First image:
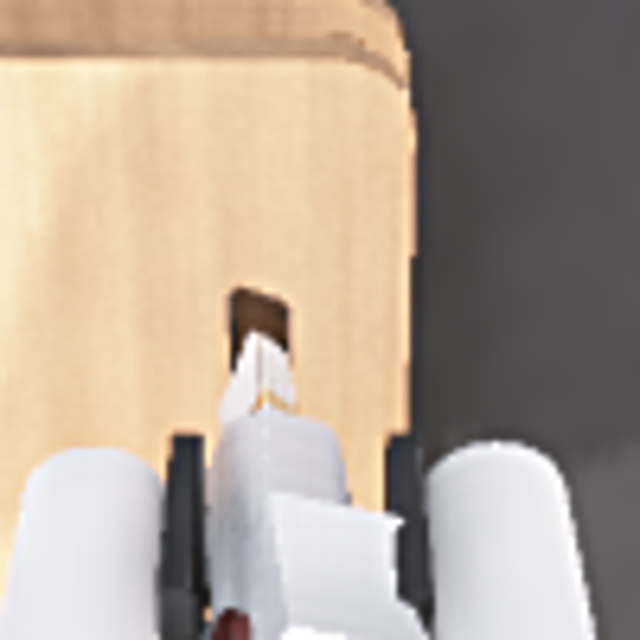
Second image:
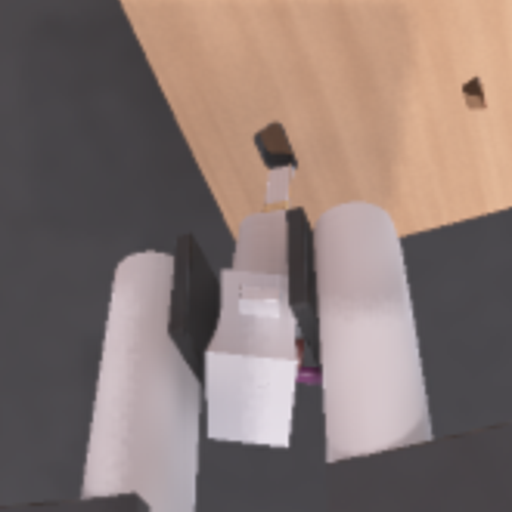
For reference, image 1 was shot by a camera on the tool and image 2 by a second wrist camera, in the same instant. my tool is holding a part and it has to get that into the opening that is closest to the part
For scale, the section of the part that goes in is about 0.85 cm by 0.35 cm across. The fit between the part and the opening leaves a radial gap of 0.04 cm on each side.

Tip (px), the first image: (254, 375)
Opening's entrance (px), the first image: (260, 338)
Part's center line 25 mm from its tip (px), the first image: (288, 588)
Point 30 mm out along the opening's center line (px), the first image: (254, 576)
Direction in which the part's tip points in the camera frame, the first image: [-0.13, -0.55, 0.83]
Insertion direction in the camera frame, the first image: [-0.02, -0.54, 0.84]
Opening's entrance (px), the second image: (274, 148)
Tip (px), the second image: (280, 185)
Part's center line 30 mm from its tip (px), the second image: (258, 340)
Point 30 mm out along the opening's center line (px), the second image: (278, 290)
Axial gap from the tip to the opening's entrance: 7.4 mm
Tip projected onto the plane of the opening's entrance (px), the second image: (279, 154)
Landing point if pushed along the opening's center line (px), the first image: (256, 324)

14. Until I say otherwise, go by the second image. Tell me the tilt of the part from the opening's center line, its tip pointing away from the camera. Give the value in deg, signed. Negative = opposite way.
-1

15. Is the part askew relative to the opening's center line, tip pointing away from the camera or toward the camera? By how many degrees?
Toward, 1°

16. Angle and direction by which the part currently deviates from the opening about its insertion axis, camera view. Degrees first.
21° clockwise

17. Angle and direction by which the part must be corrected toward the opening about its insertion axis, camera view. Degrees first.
21° counterclockwise

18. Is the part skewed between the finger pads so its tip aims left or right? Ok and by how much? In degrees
Right, 6°

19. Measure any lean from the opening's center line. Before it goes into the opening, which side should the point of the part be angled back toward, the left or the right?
It should be angled back toward the left.

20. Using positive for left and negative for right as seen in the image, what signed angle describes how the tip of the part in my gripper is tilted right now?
-6°

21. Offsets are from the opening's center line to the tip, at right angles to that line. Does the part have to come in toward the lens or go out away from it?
in

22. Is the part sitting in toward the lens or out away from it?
out
